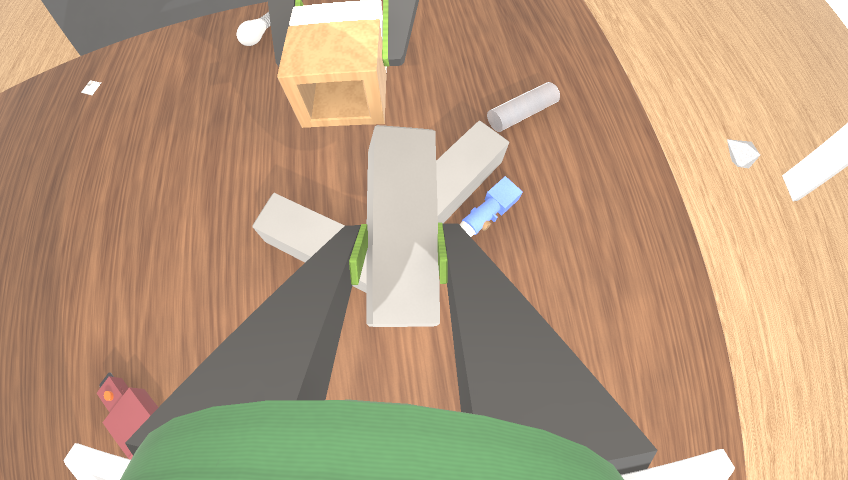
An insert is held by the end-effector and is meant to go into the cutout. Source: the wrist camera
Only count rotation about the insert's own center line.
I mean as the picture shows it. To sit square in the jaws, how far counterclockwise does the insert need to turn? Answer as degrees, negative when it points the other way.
+13
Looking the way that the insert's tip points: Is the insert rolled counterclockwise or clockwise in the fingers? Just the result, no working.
clockwise
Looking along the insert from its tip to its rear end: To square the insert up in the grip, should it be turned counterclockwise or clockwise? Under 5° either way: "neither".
clockwise
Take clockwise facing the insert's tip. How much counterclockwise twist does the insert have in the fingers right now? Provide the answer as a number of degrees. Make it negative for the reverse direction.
+13
